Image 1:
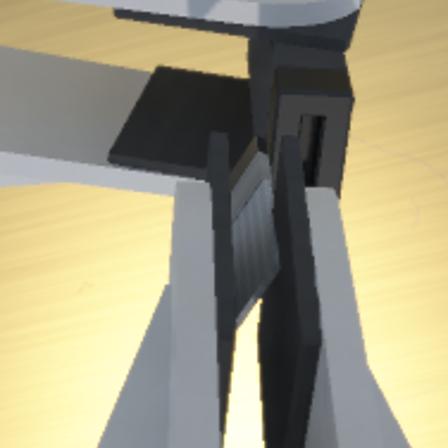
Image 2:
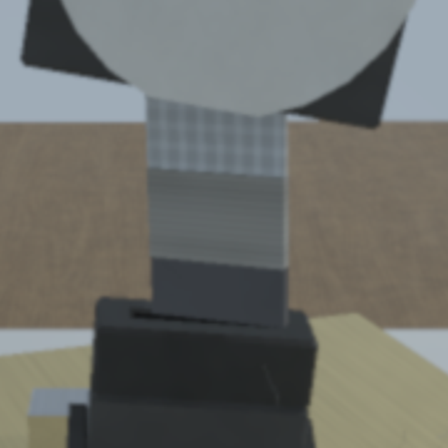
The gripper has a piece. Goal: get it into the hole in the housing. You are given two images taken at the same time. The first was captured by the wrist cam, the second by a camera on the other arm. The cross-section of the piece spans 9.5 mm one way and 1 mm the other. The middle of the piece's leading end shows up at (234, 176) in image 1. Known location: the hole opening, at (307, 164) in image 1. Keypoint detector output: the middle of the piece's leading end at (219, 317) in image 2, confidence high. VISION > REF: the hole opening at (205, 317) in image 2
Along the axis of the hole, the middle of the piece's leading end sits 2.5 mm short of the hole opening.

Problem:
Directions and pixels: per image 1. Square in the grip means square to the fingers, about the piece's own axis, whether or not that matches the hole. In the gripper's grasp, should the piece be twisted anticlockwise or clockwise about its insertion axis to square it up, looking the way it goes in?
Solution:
Anticlockwise
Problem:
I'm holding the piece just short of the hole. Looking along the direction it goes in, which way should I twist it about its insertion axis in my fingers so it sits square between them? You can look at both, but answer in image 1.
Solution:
Counterclockwise
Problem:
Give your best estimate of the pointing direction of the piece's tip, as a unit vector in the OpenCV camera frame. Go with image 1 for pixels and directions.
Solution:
[0.00, -0.42, 0.91]
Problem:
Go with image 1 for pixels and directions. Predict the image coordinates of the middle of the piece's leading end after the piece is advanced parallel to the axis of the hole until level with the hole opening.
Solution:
(234, 163)
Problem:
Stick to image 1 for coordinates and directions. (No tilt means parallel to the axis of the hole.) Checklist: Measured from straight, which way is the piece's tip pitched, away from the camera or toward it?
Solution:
The tip is pitched 7° away from the camera.
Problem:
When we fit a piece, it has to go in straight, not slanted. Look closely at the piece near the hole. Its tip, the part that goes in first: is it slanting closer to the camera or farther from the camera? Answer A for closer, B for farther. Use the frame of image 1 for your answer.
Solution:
B
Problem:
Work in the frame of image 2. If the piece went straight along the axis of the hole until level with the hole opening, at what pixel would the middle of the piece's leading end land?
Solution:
(215, 352)
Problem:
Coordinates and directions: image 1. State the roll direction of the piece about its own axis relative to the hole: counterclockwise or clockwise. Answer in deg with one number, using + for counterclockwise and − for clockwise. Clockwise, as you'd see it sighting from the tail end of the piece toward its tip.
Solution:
-27
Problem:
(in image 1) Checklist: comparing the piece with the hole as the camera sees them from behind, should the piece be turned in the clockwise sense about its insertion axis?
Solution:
No
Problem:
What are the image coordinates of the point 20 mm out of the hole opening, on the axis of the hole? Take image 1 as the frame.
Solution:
(325, 284)
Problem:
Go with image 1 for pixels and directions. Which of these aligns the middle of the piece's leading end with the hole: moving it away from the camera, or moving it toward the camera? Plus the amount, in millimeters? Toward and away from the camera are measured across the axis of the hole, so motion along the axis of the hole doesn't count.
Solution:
Away, 1.0 mm
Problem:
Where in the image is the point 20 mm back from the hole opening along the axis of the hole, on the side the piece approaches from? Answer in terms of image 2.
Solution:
(234, 34)
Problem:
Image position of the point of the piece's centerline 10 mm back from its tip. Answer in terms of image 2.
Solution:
(216, 171)
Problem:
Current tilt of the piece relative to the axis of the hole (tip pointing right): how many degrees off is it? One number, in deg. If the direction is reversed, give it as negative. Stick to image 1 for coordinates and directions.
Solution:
-1
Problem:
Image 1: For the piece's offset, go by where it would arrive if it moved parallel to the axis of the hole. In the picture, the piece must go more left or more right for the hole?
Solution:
More right
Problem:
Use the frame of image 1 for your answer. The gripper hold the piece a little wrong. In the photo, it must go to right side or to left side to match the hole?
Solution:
Right side
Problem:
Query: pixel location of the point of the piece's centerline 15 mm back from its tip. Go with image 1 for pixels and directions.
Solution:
(241, 247)
